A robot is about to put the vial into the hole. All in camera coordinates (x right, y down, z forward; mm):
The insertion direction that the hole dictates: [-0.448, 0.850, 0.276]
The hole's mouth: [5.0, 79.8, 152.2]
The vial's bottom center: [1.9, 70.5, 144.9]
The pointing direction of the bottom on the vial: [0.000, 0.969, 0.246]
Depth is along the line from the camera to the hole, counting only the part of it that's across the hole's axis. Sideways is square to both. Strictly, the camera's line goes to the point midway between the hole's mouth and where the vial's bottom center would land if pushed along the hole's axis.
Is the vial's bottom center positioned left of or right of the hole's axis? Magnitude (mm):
Left, 5 mm
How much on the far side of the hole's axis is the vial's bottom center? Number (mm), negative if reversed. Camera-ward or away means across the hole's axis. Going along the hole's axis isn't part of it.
-7
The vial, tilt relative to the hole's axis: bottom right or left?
Right
